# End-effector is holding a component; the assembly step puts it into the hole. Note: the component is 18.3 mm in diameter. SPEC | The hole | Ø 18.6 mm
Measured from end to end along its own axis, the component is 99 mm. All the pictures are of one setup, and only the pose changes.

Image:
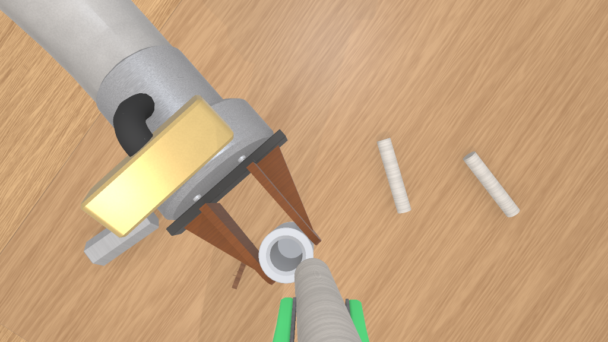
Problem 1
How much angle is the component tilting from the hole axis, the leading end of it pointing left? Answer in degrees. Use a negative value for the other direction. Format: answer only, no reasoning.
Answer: 4
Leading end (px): (312, 276)
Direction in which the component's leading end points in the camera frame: [-0.04, 0.02, 1.00]

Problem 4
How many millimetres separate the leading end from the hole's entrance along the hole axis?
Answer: Hard to tell when looking along the axis: probably 17 to 40 mm. A side view would help.

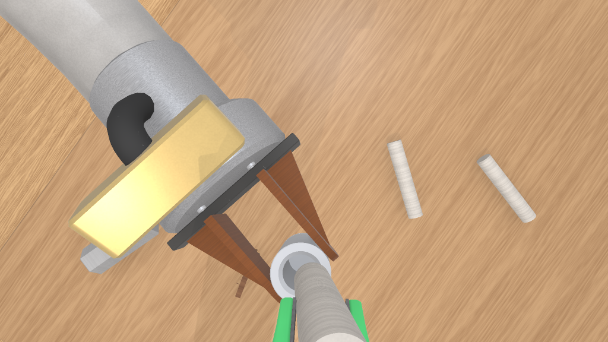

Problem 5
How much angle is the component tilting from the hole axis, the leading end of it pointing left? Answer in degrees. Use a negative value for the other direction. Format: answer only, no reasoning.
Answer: 4
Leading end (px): (312, 280)
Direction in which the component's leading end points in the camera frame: [-0.04, 0.07, 1.00]

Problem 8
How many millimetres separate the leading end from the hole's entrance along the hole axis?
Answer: Hard to tell when looking along the axis: probably 0 to 17 mm. A side view would help.

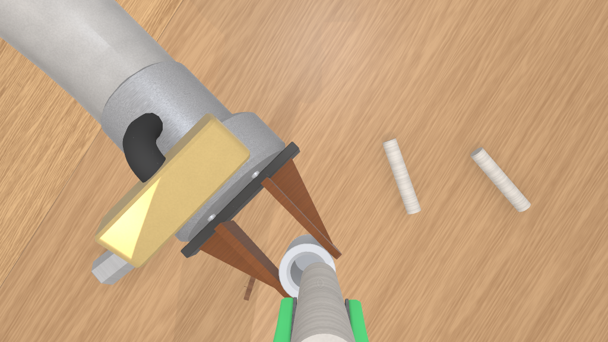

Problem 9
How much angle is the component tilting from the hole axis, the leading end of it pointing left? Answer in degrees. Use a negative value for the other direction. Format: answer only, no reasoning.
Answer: 0
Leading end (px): (319, 280)
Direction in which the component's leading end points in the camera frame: [0.03, 0.07, 1.00]

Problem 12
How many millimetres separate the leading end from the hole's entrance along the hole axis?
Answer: Hard to tell when looking along the axis: probably 10 to 32 mm. A side view would help.
